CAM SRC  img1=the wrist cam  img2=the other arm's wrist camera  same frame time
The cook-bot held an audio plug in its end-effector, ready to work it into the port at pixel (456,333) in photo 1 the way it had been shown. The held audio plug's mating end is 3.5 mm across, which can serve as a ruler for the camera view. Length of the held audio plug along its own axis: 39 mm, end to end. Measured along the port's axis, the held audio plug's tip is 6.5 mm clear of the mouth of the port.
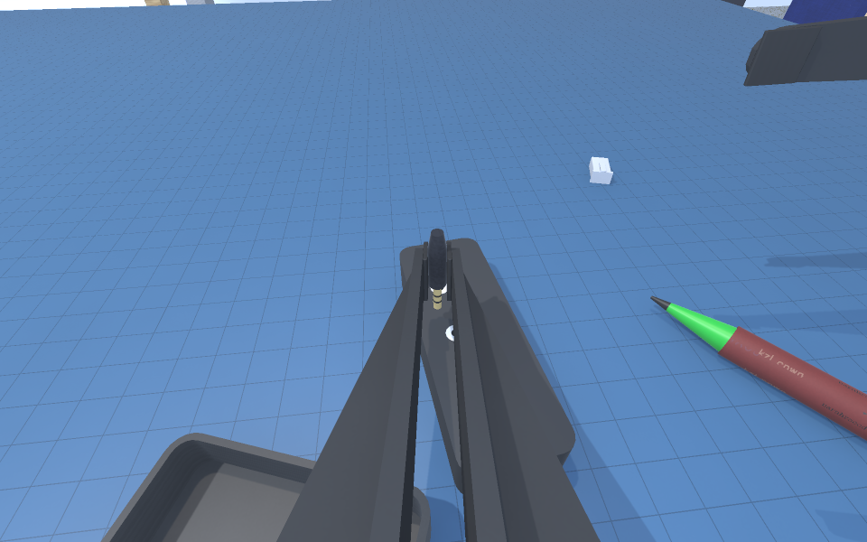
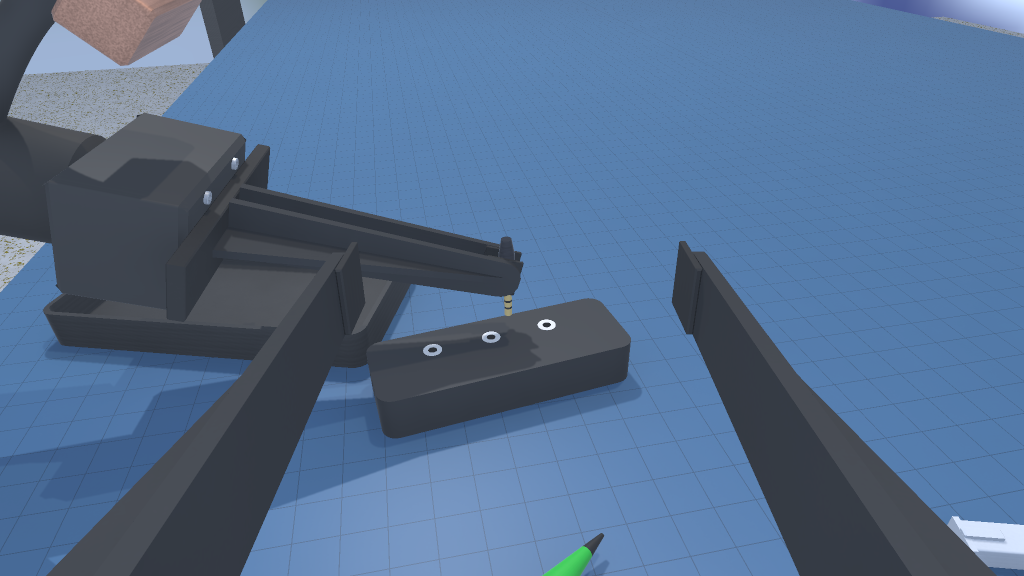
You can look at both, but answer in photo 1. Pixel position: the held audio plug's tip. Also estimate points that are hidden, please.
(437, 307)
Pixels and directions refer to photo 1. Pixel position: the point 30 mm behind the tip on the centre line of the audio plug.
(437, 252)
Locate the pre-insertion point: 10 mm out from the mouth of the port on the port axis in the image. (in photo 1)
(456, 317)
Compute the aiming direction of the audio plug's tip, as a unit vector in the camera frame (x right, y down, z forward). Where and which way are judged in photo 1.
[0.01, 0.73, 0.69]
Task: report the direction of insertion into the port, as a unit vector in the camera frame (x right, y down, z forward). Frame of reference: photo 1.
[0.01, 0.73, 0.69]
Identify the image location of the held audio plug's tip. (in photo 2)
(508, 314)
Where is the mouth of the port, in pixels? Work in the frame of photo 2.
(491, 337)
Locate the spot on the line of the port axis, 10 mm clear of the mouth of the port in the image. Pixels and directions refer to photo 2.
(490, 319)
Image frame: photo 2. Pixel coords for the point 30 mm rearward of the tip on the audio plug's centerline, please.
(506, 258)
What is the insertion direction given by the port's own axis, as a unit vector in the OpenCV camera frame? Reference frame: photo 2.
[0.02, 0.84, 0.54]
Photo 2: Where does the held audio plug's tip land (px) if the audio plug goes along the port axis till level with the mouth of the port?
(508, 326)
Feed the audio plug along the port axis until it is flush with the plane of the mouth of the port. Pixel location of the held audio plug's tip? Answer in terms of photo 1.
(437, 316)
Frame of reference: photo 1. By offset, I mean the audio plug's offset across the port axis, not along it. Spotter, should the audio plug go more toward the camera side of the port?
Yes
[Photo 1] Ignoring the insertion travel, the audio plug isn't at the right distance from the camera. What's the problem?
It's too far from the camera.
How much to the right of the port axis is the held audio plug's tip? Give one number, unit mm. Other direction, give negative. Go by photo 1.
-8
